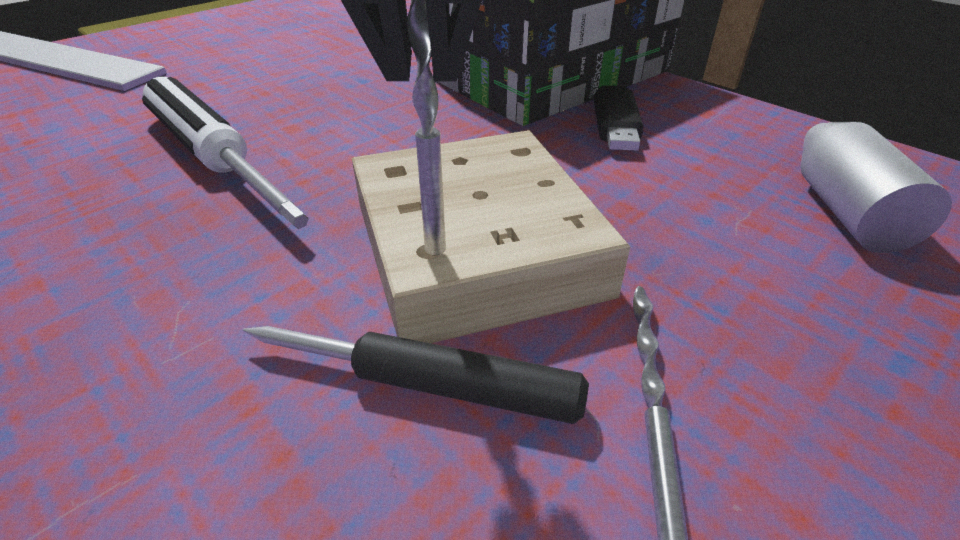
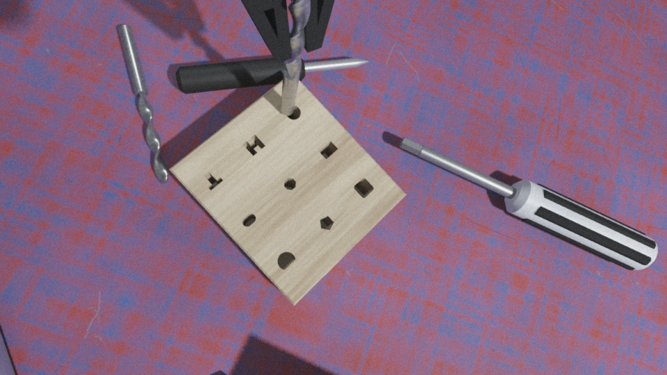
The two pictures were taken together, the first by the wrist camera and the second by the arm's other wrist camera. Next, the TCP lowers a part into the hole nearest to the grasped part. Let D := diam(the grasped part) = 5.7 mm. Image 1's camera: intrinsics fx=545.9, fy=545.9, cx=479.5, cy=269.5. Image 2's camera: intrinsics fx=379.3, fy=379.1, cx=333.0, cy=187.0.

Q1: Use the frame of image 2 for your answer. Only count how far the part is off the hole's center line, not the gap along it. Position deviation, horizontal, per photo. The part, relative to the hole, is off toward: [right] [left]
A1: Left

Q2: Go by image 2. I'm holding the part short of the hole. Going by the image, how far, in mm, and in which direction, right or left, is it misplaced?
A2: 2.7 mm, left
